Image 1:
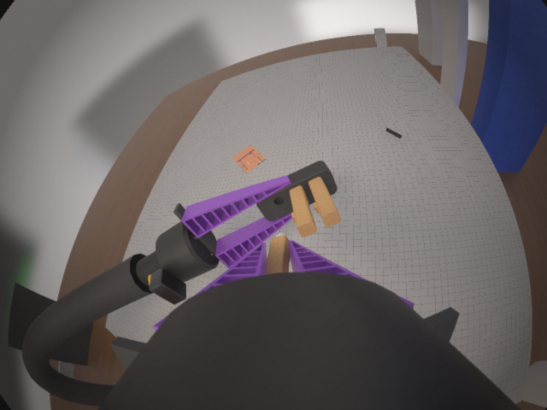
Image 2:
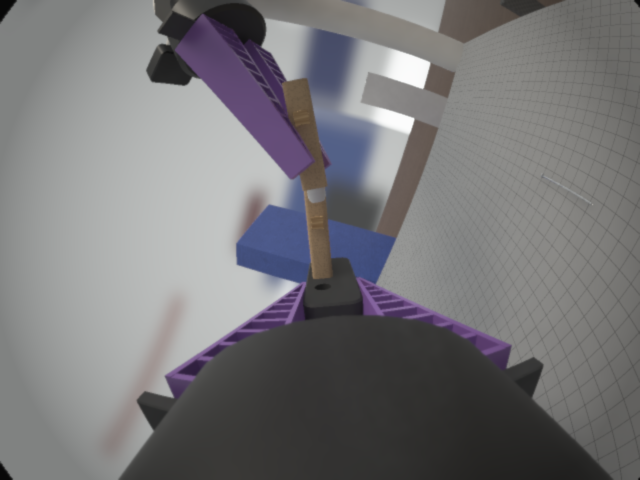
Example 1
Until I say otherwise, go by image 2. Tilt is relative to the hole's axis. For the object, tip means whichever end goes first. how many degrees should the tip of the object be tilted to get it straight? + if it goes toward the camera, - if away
+7.9°

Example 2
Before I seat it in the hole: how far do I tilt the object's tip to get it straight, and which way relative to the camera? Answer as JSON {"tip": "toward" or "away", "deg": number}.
{"tip": "toward", "deg": 7.9}

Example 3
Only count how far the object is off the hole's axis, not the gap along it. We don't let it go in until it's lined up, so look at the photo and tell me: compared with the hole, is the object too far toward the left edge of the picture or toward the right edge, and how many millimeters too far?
Toward the right edge, 2.0 mm

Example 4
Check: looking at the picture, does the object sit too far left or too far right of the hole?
Too far right

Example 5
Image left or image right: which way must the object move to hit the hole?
Image left

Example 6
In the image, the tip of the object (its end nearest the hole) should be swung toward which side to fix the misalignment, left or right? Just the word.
left

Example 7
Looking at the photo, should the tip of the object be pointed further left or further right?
It should be pointed further left.

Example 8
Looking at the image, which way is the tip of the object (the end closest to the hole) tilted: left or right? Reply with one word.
right

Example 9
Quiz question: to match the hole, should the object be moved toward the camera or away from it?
Away from it

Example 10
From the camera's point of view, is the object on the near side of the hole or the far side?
The near side.
